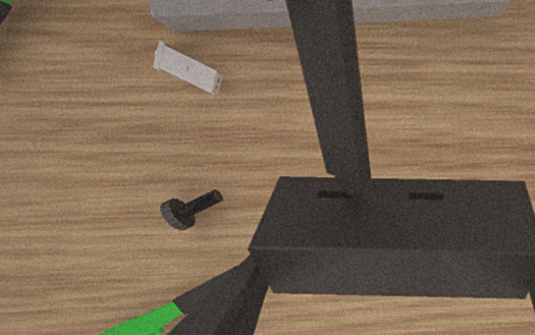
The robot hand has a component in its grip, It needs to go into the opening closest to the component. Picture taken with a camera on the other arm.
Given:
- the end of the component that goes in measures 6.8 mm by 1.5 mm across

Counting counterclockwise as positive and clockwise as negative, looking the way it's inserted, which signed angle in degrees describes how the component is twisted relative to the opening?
-29°

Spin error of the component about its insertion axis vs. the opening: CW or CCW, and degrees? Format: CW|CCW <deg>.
CW 29

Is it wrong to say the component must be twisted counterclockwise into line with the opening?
No

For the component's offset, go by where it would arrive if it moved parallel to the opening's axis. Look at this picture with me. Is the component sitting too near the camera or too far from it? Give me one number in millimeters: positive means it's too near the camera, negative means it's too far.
+1.1 mm

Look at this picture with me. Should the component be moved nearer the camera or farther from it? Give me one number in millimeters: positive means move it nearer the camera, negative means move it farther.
-1.1 mm

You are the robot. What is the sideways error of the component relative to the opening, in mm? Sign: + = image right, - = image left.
+3.8 mm

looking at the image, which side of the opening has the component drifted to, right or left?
right
